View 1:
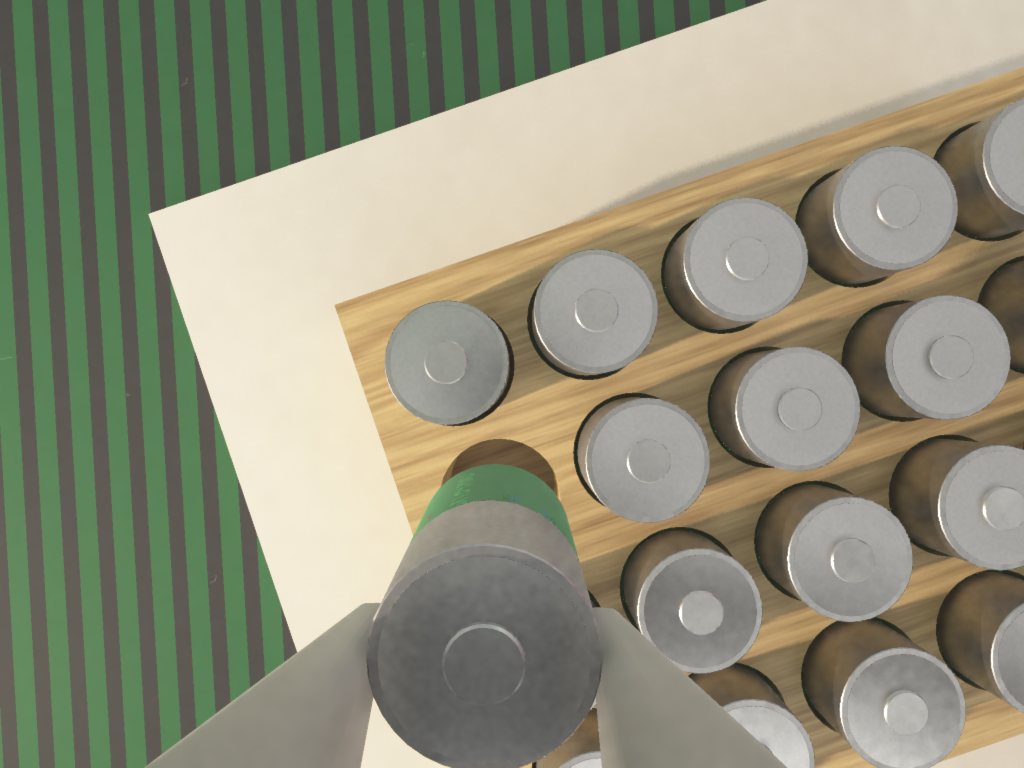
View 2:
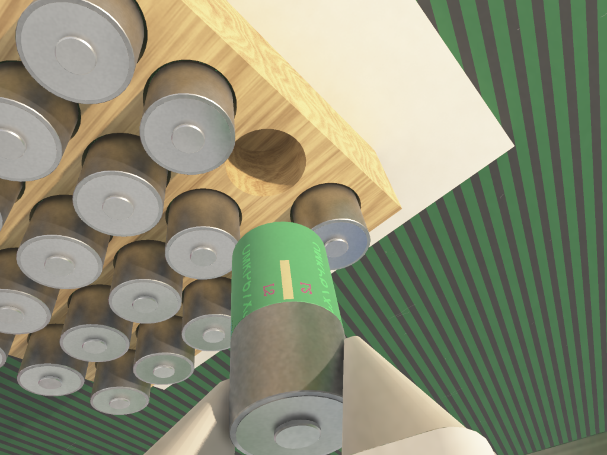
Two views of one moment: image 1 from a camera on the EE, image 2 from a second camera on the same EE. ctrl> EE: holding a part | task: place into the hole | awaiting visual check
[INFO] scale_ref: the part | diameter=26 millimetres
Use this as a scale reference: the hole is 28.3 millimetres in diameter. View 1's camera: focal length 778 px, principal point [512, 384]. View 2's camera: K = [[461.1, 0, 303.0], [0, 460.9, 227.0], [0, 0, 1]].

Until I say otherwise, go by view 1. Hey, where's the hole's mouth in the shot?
[500, 499]

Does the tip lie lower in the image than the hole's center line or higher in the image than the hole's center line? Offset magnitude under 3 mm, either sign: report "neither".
neither

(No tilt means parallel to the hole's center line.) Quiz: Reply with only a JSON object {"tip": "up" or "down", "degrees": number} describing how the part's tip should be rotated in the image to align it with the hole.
{"tip": "down", "degrees": 5}

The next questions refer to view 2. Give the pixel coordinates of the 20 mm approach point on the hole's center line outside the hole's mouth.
[271, 200]

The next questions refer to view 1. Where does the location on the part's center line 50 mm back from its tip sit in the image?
[484, 661]

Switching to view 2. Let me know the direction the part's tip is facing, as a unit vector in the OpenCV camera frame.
[-0.11, -0.61, 0.78]

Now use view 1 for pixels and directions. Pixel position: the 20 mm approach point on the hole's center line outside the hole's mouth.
[497, 512]

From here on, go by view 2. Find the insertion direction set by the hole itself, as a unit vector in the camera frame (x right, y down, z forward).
[-0.14, -0.67, 0.73]

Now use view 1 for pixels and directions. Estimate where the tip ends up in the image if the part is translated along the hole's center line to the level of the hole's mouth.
[500, 500]

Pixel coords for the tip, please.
[495, 537]

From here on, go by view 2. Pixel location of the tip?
[279, 258]

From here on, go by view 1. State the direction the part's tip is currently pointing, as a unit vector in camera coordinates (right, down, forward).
[0.00, -0.07, 1.00]

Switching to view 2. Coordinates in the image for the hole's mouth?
[266, 164]

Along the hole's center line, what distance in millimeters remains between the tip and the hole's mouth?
45.9 mm

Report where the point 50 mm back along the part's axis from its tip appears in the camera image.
[297, 430]

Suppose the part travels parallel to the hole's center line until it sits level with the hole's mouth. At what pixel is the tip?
[265, 164]

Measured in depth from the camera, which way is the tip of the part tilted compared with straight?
Away from the camera

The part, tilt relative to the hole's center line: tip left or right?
right
